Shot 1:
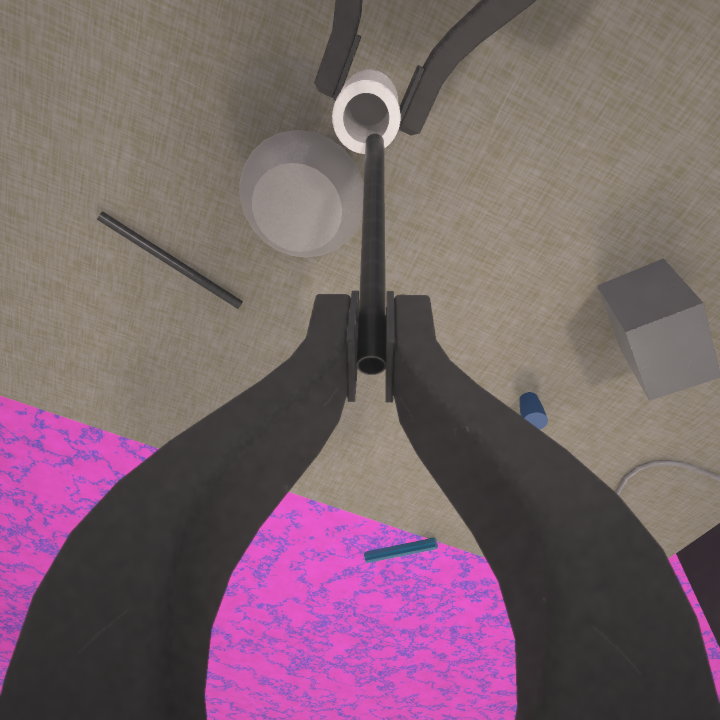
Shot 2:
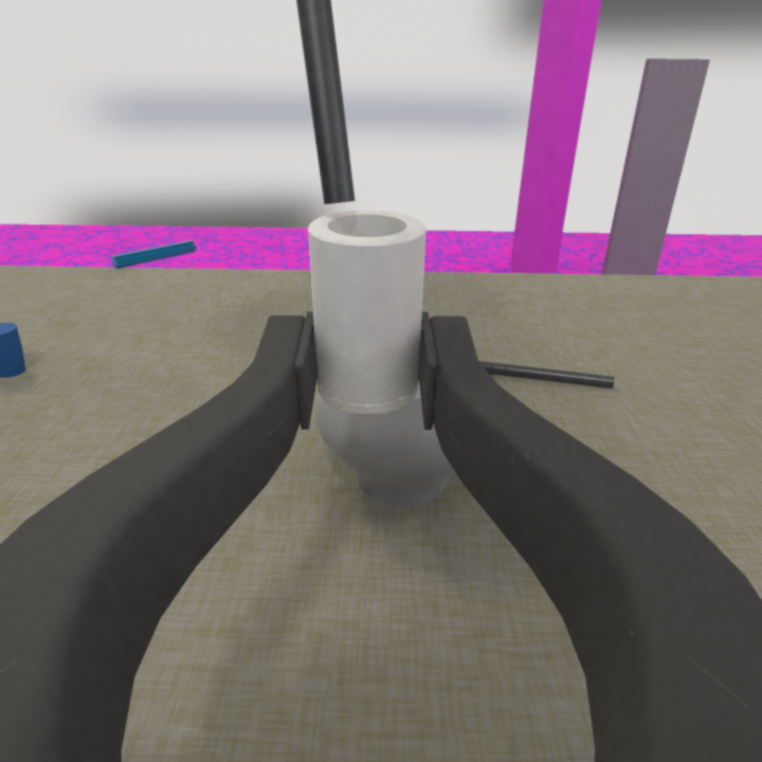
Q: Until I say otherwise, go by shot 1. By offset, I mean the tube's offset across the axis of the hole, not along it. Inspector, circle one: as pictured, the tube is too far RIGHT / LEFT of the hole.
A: Right
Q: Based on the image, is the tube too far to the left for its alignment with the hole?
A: No
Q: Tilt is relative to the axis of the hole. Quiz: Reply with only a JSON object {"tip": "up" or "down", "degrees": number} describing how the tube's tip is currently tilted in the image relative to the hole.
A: {"tip": "up", "degrees": 15}
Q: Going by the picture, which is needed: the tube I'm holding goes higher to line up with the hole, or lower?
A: higher
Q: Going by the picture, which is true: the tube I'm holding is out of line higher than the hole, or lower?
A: lower
